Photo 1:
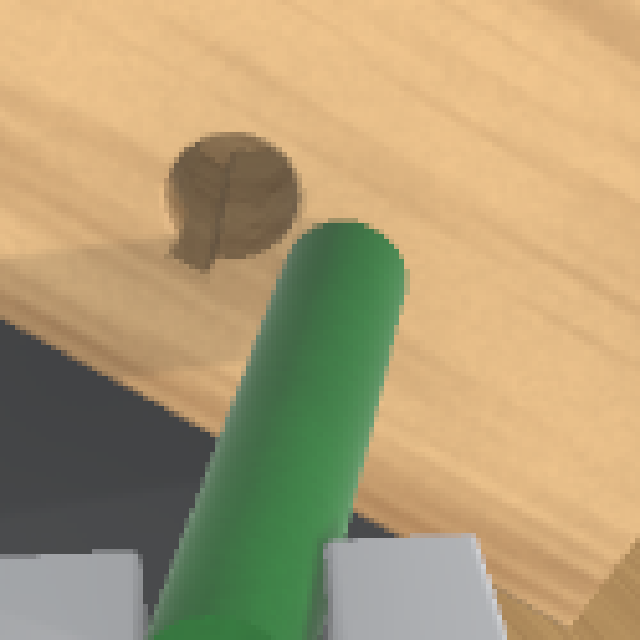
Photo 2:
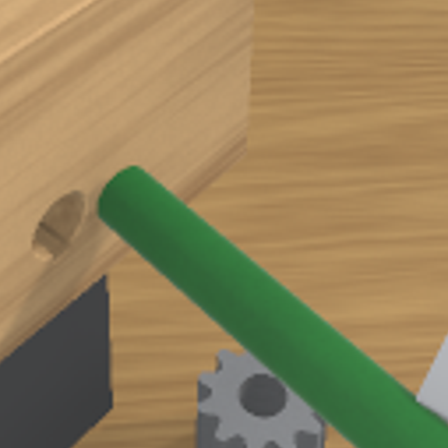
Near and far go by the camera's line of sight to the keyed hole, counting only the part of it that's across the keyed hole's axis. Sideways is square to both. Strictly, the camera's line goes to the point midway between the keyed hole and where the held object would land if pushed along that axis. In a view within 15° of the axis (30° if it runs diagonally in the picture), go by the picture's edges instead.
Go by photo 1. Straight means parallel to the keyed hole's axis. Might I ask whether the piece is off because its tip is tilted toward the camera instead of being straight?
No

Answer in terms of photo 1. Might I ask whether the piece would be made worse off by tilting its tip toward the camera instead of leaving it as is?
No

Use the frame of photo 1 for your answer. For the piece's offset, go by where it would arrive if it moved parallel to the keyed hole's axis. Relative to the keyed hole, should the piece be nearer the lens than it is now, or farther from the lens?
Nearer

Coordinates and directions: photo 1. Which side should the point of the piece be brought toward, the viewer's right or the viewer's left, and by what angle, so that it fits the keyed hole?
The viewer's left, 5°

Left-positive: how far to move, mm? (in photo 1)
8.0 mm

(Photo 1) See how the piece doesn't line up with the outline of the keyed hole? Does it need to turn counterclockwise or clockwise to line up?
clockwise

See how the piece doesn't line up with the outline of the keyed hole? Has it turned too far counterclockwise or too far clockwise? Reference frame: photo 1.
counterclockwise

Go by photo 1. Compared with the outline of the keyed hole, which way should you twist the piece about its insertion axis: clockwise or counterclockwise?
Twist it clockwise.
